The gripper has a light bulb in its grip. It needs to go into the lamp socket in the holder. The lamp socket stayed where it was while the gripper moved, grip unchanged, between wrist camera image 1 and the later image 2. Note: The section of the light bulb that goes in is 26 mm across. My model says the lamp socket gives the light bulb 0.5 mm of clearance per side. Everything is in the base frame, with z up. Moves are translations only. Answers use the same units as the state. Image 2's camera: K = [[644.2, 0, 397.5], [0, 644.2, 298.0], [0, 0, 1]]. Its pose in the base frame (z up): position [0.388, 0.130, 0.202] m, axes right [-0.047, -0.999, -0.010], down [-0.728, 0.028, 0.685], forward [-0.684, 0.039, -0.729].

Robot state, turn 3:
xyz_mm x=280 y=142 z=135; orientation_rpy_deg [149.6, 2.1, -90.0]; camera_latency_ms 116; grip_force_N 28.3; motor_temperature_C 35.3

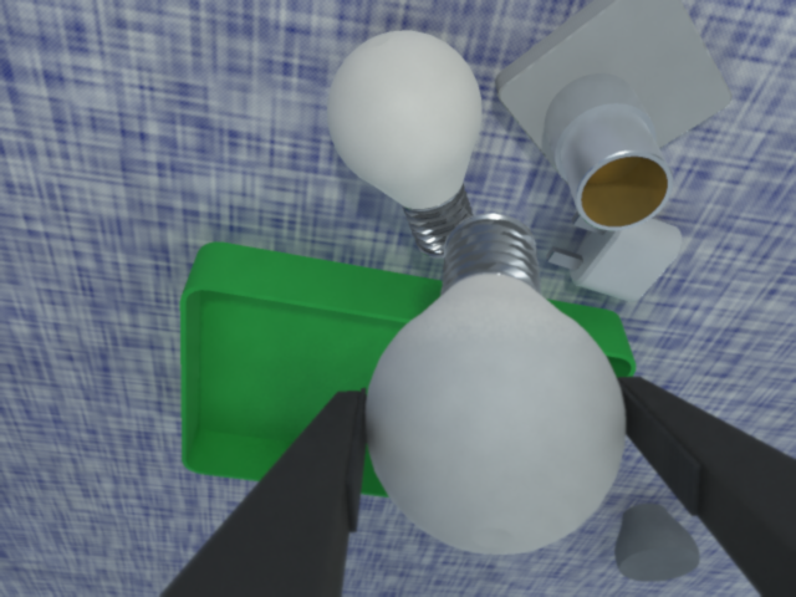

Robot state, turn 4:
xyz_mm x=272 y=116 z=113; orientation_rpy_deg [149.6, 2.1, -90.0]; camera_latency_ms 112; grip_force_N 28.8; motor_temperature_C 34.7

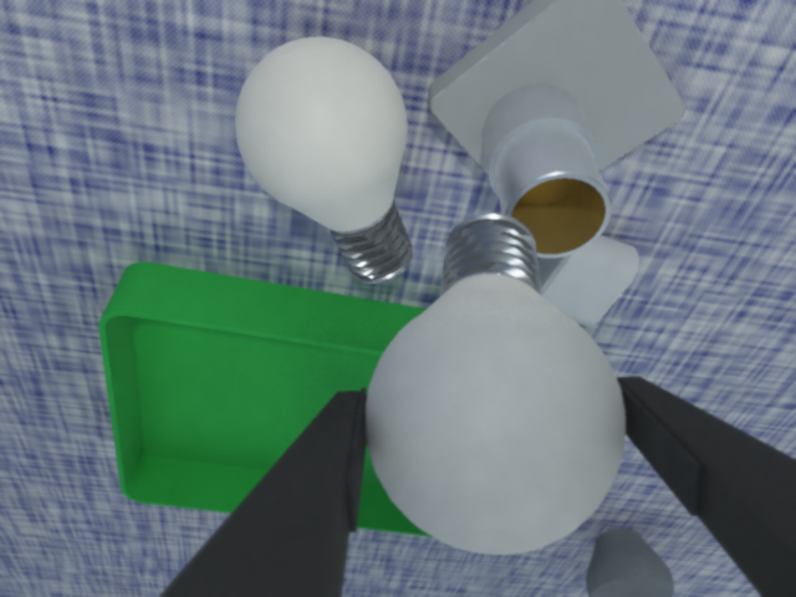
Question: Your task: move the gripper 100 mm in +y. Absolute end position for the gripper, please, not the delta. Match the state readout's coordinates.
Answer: x=272 y=216 z=113
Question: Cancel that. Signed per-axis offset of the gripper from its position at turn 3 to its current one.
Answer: x=-8 y=-26 z=-22
